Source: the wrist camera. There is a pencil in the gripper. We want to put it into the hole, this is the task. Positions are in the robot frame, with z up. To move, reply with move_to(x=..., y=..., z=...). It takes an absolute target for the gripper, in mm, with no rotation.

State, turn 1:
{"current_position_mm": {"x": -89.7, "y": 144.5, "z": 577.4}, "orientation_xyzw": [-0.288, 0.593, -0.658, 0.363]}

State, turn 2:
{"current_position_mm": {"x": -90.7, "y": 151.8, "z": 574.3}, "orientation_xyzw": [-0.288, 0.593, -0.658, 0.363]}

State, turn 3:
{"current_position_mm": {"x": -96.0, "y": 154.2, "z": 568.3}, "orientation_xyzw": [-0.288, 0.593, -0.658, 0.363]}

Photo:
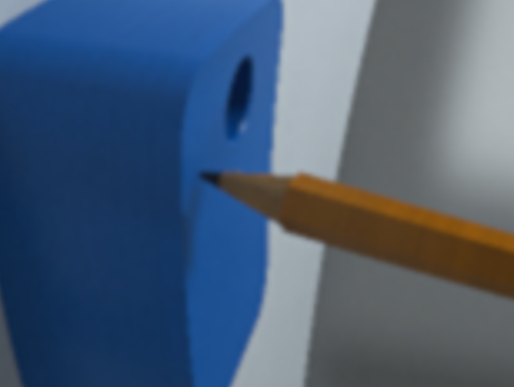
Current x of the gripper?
-96.0
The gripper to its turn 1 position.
move_to(x=-89.7, y=144.5, z=577.4)
